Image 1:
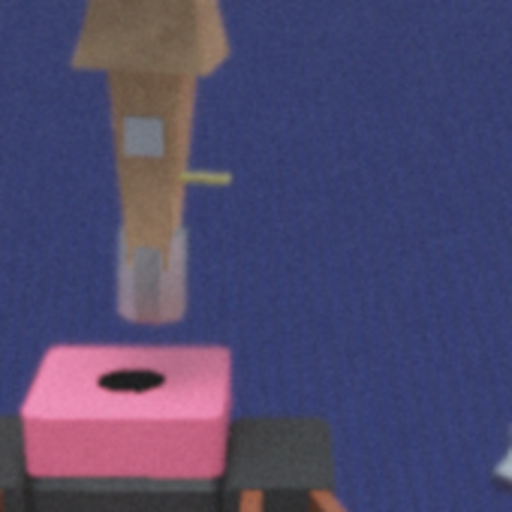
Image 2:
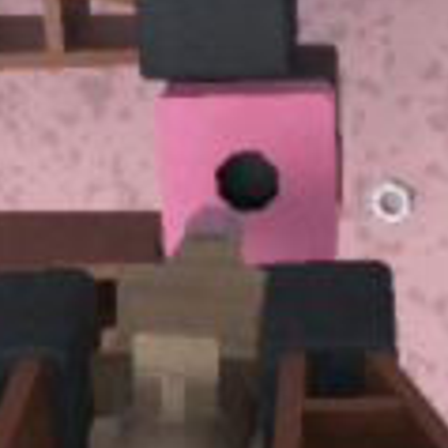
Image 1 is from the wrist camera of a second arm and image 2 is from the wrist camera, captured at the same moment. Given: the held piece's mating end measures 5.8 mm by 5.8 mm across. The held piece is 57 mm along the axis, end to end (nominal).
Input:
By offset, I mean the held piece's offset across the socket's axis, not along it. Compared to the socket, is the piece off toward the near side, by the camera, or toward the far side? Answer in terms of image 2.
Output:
Toward the far side, 3.4 mm.
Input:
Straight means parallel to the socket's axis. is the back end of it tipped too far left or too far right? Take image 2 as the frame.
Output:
right
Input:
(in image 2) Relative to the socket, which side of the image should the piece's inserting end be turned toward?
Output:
Right
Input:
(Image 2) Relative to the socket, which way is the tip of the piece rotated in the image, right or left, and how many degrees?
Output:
Left, 2 degrees
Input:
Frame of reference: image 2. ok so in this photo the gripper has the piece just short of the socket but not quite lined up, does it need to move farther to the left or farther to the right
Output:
farther to the right
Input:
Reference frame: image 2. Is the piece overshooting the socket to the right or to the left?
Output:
left
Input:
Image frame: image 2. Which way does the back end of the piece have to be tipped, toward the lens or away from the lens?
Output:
Toward the lens
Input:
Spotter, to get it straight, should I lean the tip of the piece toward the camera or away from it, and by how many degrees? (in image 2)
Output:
Away from the camera, 2°
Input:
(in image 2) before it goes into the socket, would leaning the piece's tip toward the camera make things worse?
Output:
yes
